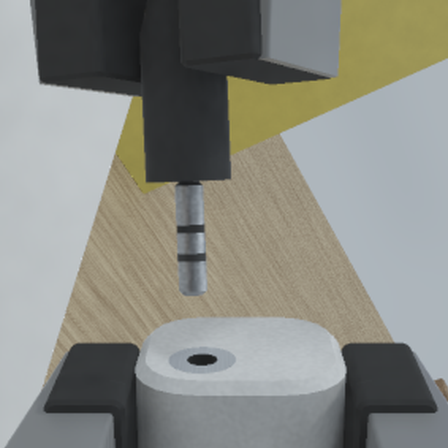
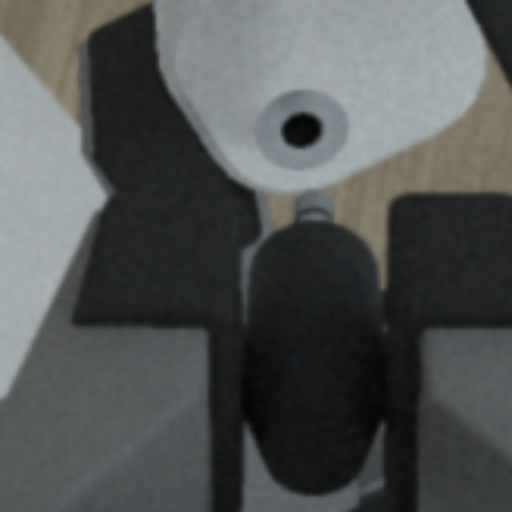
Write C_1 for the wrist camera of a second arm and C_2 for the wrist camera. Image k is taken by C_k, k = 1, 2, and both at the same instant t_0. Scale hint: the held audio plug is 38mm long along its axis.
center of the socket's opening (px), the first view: [202, 360]
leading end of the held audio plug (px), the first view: [193, 294]
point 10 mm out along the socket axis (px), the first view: [201, 285]
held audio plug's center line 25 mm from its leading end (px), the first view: [184, 90]
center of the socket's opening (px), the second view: [302, 130]
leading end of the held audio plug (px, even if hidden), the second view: [314, 204]
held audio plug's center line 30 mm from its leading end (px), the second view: [314, 385]
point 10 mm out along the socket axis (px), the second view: [315, 189]
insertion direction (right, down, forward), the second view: [-0.11, -0.48, 0.87]
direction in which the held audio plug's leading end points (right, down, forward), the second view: [0.01, -0.34, 0.94]
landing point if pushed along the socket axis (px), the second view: [301, 148]
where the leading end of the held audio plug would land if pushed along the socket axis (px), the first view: [194, 365]
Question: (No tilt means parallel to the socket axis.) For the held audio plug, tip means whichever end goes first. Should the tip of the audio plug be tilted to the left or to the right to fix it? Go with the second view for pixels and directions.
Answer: The tip should be tilted to the left.
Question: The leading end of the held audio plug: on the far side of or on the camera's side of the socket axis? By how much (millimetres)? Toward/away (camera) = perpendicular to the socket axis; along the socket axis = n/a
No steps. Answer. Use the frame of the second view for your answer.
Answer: far side, 2.0 mm
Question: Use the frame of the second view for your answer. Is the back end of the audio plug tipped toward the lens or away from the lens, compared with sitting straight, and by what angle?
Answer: Toward the lens, 10°
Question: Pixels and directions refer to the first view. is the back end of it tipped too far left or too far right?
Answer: left
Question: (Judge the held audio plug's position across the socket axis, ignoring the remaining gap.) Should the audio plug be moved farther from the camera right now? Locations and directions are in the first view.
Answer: Yes
